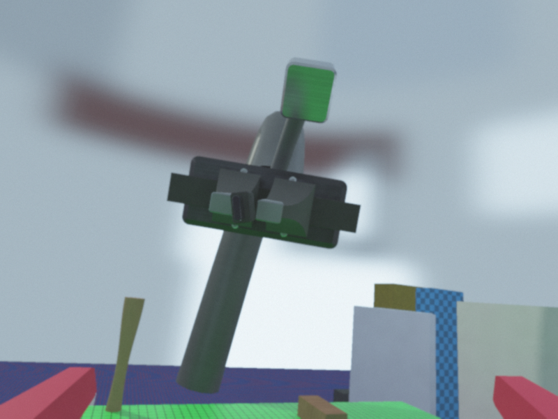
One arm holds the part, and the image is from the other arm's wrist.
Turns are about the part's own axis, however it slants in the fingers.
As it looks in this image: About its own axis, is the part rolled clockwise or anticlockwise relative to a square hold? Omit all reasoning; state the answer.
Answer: anticlockwise

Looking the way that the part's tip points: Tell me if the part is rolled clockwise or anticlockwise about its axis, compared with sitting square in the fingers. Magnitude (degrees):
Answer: 15° clockwise

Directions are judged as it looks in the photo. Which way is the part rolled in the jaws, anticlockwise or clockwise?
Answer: anticlockwise
